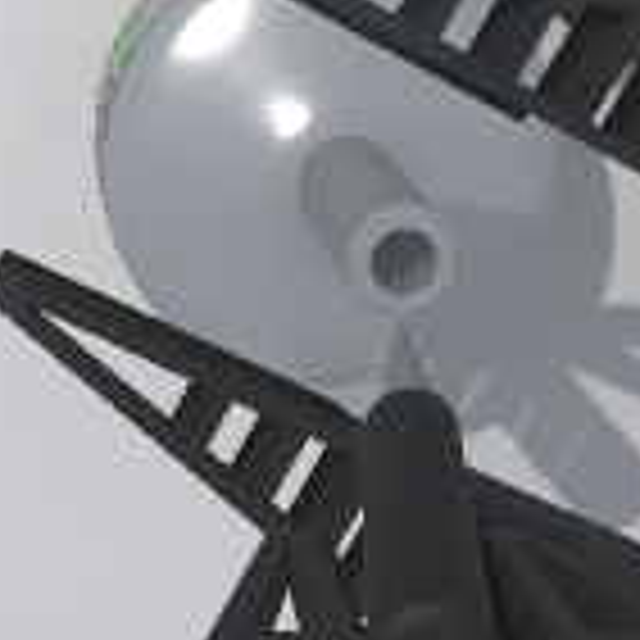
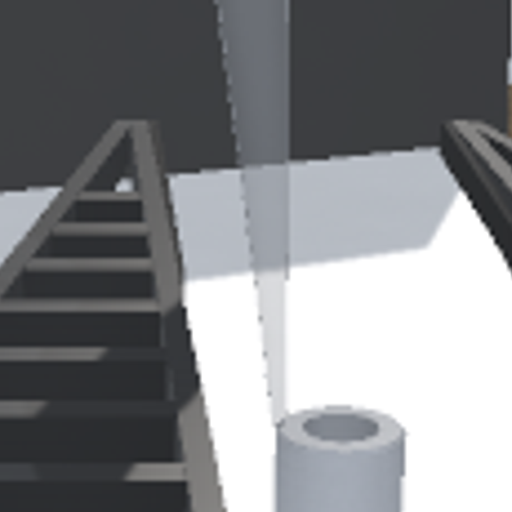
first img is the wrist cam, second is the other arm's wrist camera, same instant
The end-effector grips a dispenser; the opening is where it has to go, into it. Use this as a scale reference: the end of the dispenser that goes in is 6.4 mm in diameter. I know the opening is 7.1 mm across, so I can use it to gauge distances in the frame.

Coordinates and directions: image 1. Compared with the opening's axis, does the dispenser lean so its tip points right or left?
right
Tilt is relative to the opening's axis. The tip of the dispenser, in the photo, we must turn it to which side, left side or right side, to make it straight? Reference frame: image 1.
left
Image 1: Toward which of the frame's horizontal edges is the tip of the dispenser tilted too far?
Toward the bottom edge
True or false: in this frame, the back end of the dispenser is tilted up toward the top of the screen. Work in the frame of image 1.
True
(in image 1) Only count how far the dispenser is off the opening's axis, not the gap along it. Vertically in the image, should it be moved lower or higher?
Higher
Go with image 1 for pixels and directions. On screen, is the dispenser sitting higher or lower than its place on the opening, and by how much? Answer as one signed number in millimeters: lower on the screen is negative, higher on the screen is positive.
-6.9 mm
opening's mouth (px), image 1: [403, 261]
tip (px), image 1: [400, 329]
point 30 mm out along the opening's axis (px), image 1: [462, 339]
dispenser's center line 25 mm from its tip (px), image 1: [406, 392]
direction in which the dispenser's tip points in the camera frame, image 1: [0.13, -0.34, 0.93]
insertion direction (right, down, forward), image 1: [-0.02, -0.37, 0.93]
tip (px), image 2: [278, 423]
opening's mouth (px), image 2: [341, 427]
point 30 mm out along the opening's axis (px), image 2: [348, 101]
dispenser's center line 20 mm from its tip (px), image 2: [266, 198]
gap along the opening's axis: 1.8 mm
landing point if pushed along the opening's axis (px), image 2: [278, 442]
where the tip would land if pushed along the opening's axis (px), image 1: [397, 325]
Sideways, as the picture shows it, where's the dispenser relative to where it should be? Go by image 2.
Too far left
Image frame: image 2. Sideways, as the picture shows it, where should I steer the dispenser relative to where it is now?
Further right
